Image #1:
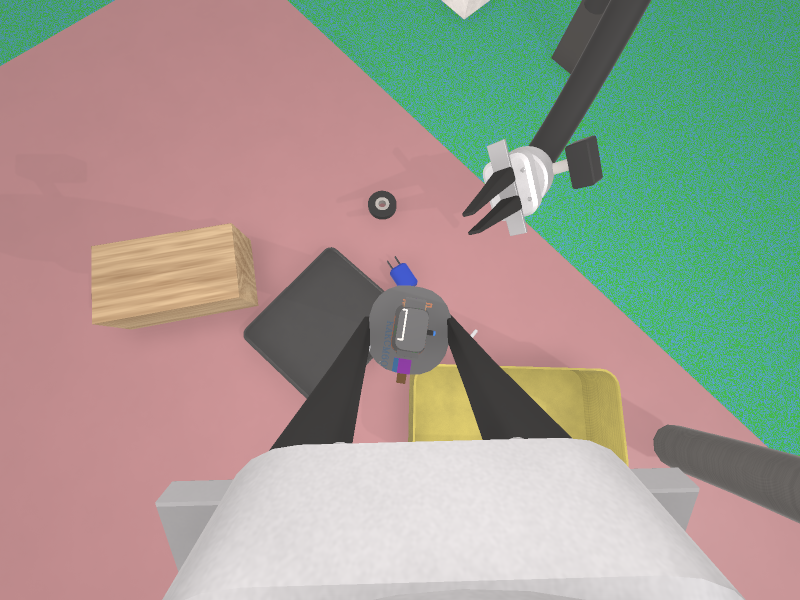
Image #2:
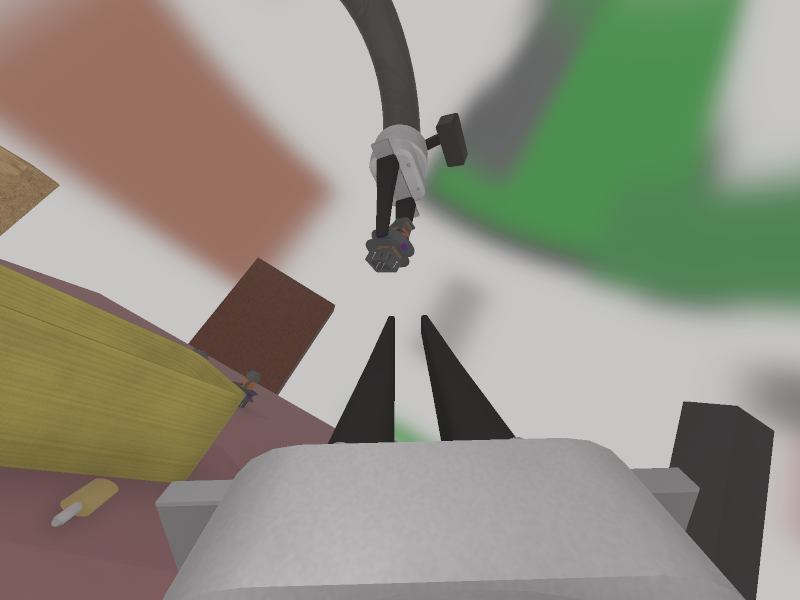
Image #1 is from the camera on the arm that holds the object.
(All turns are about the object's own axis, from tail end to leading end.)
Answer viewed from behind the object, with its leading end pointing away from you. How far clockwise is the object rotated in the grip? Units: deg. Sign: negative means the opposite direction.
10
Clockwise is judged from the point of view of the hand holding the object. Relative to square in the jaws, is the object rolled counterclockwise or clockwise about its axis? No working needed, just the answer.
clockwise
